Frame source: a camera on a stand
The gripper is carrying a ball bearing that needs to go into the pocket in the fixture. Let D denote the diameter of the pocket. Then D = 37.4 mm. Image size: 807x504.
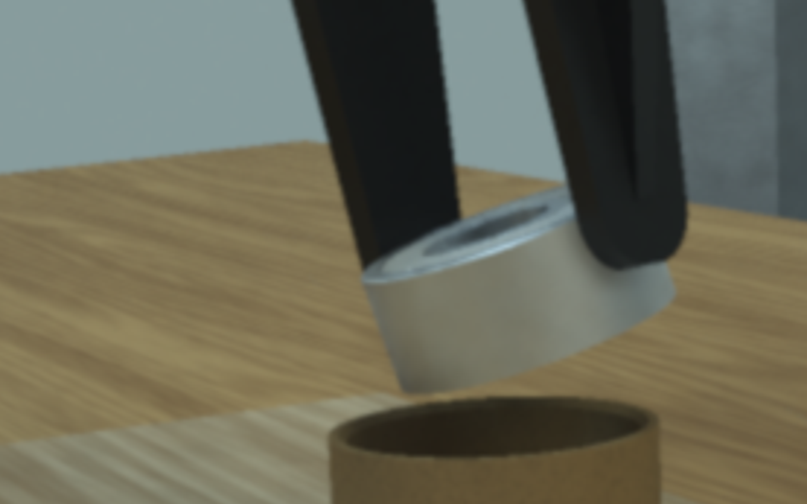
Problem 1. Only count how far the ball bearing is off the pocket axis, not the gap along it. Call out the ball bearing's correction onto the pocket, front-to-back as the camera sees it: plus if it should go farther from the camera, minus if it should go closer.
-3.3 mm

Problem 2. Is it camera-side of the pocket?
No.

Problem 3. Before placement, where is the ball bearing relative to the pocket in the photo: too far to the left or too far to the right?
It's too far to the right.

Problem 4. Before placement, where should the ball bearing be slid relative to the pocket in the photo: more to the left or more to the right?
It should be slid more to the left.

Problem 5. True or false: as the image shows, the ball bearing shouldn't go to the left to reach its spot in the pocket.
False

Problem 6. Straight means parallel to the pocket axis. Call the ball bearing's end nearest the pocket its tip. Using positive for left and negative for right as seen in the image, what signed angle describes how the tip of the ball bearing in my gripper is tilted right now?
-17°

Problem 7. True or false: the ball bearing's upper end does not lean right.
true

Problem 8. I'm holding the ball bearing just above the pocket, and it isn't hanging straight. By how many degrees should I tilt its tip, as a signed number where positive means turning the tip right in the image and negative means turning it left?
-17°
